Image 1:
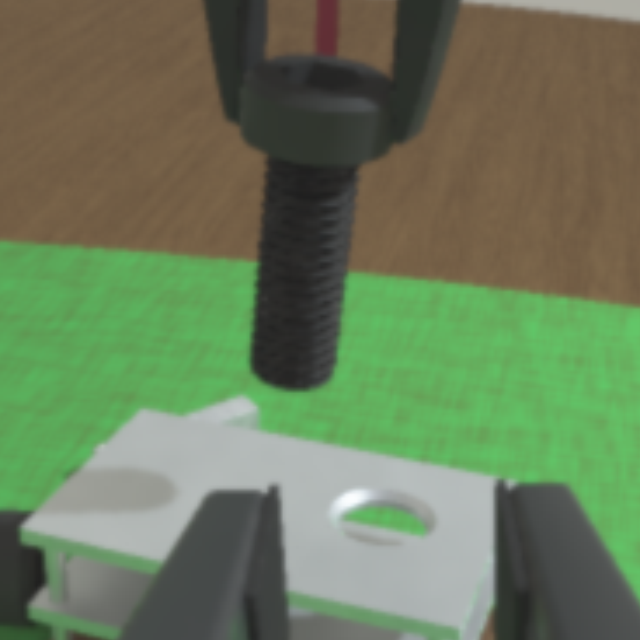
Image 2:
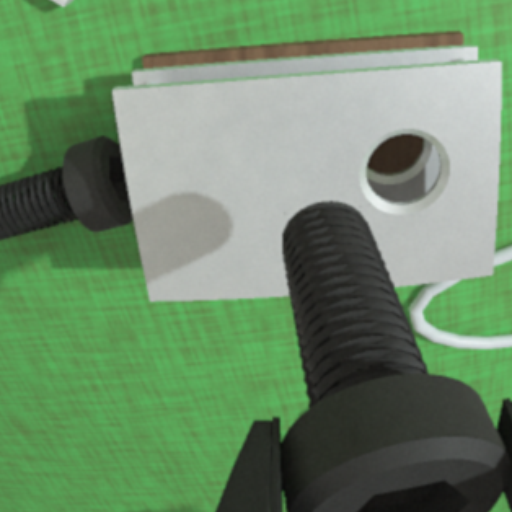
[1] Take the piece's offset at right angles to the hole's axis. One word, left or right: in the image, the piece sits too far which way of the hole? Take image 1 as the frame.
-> left
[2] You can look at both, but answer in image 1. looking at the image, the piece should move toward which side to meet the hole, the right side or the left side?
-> the right side
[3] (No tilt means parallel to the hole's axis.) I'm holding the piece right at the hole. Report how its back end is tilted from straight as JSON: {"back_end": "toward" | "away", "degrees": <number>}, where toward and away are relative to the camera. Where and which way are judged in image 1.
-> {"back_end": "toward", "degrees": 7.7}
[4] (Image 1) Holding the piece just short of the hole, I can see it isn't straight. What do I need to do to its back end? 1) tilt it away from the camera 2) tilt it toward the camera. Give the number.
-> 1
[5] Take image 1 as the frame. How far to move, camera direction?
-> 6.8 mm toward the camera.
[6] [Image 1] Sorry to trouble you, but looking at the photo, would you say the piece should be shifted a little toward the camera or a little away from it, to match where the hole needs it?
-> toward
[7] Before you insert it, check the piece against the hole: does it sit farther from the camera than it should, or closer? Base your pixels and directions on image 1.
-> Farther
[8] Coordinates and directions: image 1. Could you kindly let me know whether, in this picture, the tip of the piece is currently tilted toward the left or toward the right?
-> The tip is tilted toward the left.
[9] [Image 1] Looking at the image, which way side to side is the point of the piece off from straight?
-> Left
